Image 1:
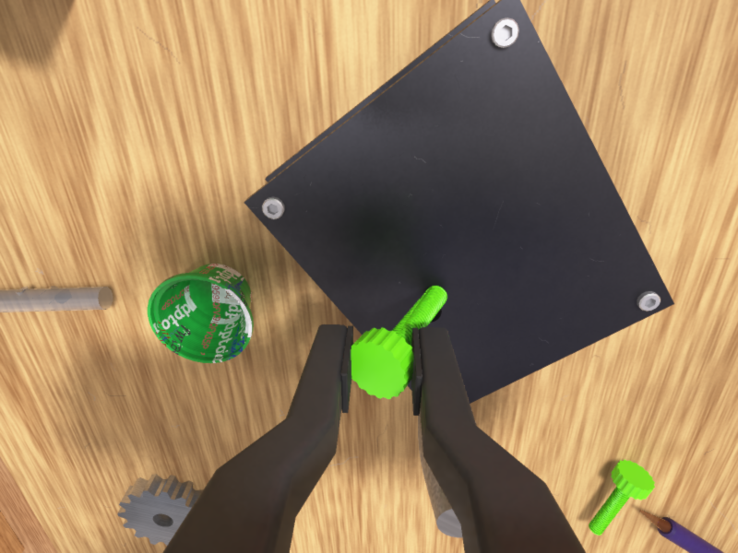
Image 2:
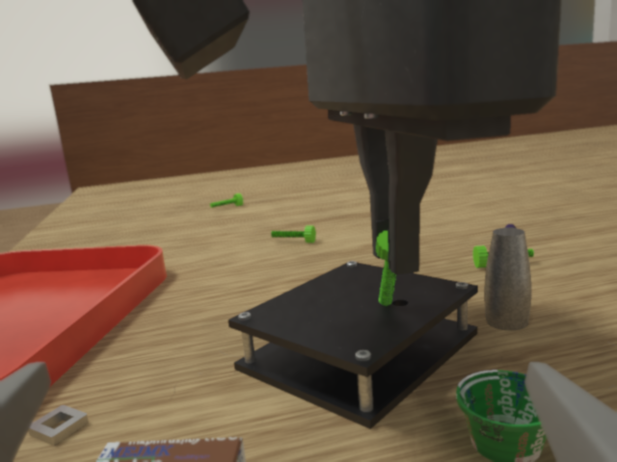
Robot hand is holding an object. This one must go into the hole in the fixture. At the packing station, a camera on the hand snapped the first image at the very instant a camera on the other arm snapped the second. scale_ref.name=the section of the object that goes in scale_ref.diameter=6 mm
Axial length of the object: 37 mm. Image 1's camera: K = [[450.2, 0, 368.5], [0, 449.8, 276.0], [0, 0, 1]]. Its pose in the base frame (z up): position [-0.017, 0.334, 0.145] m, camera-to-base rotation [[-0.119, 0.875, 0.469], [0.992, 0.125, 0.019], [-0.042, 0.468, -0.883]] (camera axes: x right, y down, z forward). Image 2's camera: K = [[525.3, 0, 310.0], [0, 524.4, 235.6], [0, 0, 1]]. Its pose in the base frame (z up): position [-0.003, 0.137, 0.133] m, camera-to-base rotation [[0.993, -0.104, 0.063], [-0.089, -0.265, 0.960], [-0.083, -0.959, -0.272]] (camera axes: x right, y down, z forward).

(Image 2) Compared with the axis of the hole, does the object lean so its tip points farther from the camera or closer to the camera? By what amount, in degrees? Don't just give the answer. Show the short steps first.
If it were straight, the object would be seen about 67° from end-on
It's seen about 42° from end-on
Its back end leans 67 - 42 = 25° closer to the camera, so its tip points farther from the camera
Answer: Farther, 25 degrees
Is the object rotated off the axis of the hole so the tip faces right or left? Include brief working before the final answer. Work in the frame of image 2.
Tip at (385, 300)
10 mm back along its center line: (387, 285)
If it were straight, that would be at (384, 280)
The difference has a component of 3.2 px right
At about 2.26 px/mm, that's 3.2 / 2.26 = 1.4 mm
Its back end leans asin(1.4 / 10) = 8° that way, so its tip points left
Answer: Left
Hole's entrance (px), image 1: (428, 311)
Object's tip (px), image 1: (437, 294)
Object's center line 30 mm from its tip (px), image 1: (389, 353)
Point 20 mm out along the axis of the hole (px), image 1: (434, 355)
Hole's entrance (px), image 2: (400, 302)
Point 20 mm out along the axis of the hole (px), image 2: (398, 261)
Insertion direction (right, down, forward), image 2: [0.08, 0.96, 0.27]
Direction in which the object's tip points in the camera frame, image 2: [-0.01, 0.75, 0.66]
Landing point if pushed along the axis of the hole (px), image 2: (385, 303)
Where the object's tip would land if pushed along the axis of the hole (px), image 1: (436, 292)
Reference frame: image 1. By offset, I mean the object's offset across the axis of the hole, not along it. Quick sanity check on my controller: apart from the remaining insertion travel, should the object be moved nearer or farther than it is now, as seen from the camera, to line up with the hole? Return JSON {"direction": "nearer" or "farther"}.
{"direction": "farther"}
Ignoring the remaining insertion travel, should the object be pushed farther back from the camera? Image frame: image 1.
Yes.
